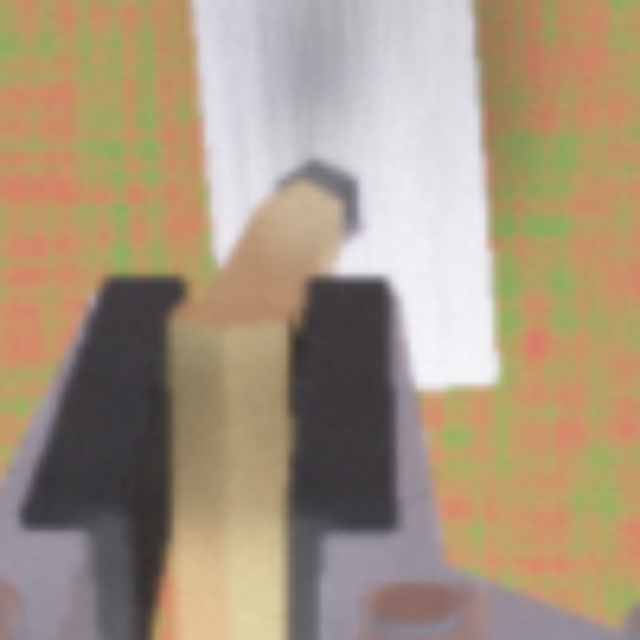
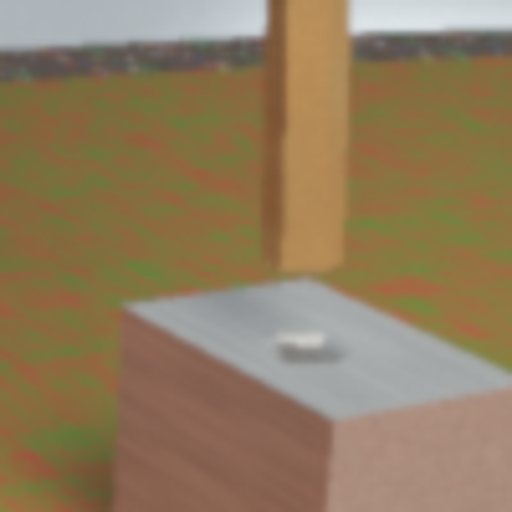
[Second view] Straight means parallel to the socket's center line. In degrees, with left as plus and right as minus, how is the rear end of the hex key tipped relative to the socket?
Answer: +2°

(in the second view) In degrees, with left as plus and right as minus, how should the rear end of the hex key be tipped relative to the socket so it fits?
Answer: -2°

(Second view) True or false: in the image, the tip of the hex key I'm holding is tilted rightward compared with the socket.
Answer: True

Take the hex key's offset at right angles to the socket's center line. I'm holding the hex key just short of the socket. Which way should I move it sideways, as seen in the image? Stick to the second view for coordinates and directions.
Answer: Right.
